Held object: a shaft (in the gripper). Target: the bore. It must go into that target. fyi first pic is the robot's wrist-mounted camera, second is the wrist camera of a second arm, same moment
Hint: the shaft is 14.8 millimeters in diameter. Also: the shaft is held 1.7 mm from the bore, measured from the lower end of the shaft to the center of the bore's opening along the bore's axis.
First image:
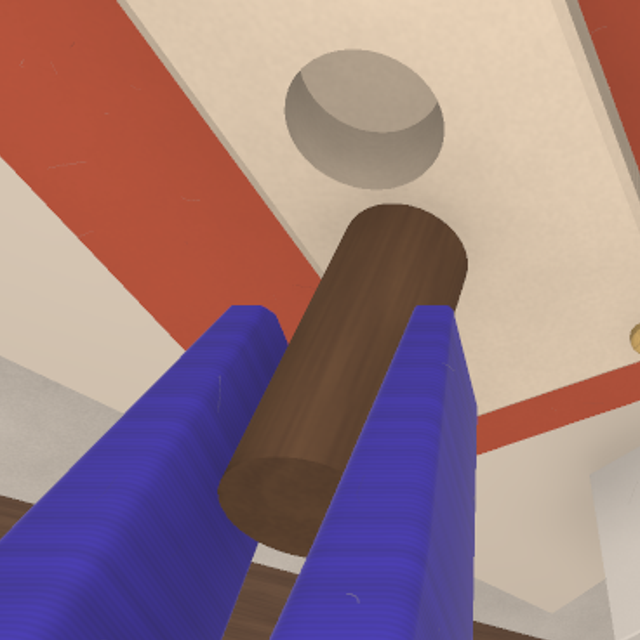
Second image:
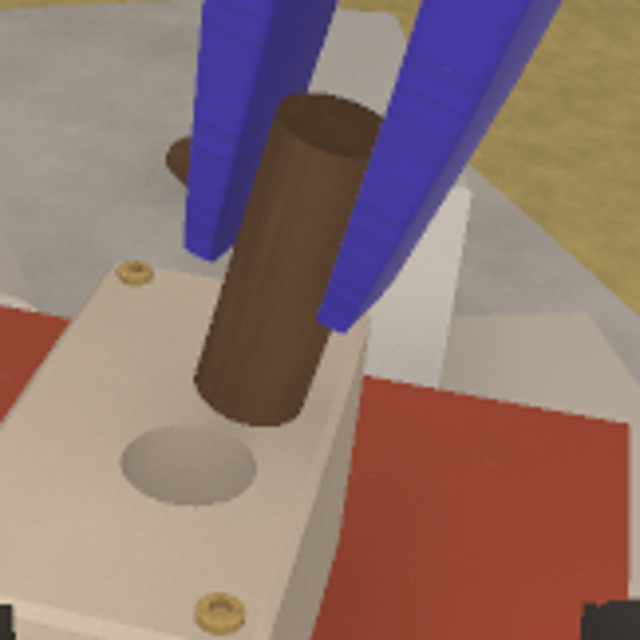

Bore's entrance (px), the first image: (366, 123)
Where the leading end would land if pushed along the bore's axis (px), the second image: (248, 399)
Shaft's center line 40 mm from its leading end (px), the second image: (337, 128)
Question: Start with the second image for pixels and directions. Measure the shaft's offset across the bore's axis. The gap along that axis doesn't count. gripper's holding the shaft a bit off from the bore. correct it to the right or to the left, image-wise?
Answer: to the left
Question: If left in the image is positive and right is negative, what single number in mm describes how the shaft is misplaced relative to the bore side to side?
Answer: -6.8 mm
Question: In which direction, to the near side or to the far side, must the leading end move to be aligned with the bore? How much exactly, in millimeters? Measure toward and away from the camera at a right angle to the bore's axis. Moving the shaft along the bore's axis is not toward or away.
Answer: Near side, 15.3 mm
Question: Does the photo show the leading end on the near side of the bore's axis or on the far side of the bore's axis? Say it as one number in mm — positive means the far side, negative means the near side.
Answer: 15.3
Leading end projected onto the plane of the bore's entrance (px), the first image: (407, 248)
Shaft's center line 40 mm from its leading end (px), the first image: (305, 507)
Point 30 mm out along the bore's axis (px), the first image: (348, 283)
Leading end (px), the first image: (406, 255)
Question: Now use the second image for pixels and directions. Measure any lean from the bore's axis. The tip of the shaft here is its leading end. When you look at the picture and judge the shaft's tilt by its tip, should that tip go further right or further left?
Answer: The tip should go further right.
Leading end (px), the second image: (249, 388)
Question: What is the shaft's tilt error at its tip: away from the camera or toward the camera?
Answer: The tip is off by 5° away from the camera.
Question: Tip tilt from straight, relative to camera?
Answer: 5° away from the camera.
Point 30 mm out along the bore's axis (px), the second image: (204, 247)
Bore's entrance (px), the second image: (189, 464)
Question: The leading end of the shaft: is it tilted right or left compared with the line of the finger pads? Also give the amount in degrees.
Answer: 0°
